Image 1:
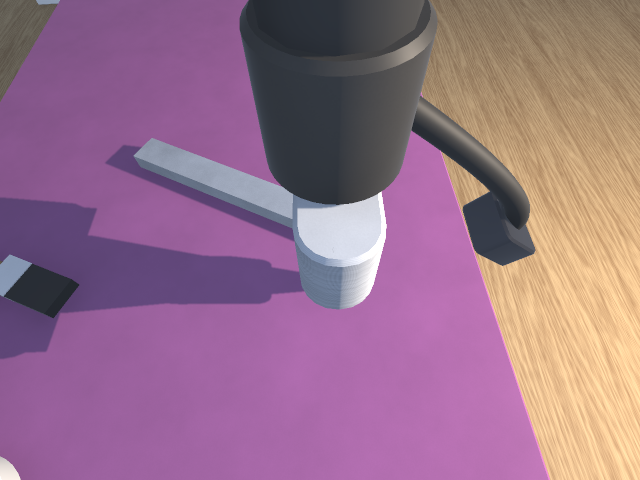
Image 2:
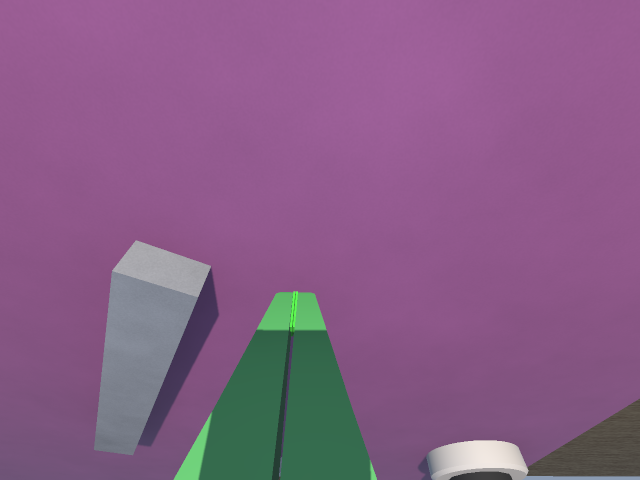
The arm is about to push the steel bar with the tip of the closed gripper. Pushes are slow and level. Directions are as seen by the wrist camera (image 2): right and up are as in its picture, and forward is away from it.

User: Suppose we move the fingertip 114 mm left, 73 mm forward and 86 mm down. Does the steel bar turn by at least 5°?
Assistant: No
